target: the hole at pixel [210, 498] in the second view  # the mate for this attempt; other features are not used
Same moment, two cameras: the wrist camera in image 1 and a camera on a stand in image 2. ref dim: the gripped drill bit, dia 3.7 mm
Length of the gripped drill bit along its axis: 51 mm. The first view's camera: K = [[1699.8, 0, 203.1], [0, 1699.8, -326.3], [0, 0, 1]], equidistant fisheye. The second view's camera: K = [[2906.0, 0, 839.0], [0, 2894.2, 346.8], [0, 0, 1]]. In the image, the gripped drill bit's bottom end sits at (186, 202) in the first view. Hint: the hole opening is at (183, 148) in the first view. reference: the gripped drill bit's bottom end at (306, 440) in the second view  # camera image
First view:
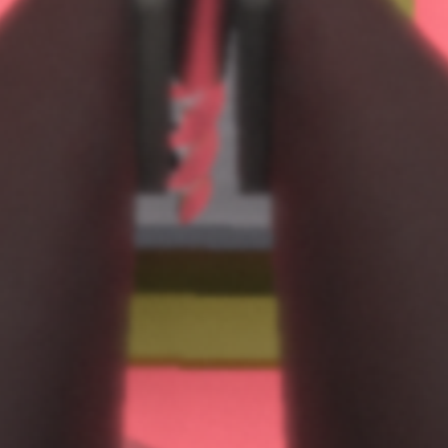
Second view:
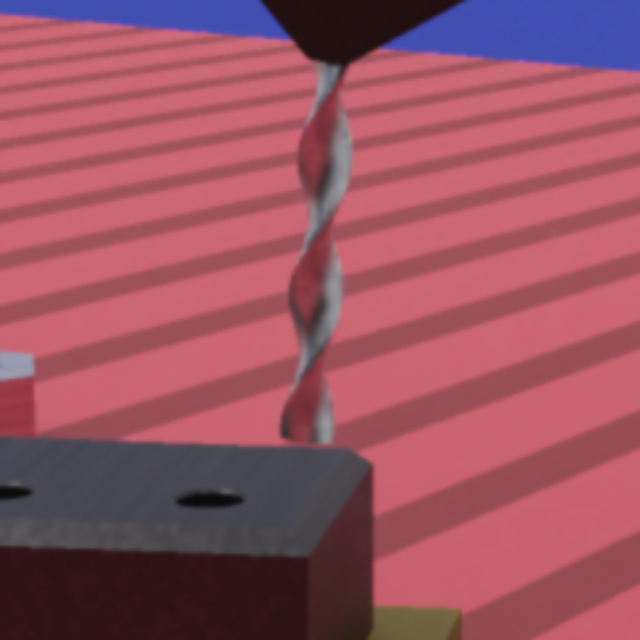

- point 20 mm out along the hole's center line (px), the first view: (183, 38)
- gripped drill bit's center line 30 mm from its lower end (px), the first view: (200, 54)
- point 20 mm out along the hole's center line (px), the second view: (206, 207)
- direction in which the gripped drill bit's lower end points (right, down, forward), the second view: [-0.10, 0.98, 0.19]
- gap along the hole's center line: 4.2 mm
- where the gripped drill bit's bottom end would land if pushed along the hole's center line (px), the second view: (306, 500)
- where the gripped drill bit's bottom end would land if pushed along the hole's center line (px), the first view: (186, 221)
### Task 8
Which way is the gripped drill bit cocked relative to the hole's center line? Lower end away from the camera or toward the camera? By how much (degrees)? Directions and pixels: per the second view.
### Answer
toward, 1°
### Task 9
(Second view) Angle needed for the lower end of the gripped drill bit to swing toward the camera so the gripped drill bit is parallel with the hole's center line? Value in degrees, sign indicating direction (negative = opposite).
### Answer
-1
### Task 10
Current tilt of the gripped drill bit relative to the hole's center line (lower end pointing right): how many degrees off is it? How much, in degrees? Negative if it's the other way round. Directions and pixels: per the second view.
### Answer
-4
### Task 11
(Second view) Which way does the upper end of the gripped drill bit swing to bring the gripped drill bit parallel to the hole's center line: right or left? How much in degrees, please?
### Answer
left, 4°
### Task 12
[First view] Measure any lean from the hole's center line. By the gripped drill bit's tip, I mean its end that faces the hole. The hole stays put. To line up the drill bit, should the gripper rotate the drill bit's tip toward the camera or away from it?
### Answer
Rotate the tip 4° toward the camera.
